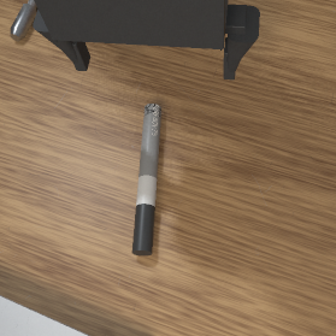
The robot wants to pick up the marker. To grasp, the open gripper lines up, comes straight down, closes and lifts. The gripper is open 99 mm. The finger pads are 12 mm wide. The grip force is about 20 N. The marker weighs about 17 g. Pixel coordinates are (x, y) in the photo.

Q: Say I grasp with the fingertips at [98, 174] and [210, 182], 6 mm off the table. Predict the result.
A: It's held firmly, and lifts cleanly.
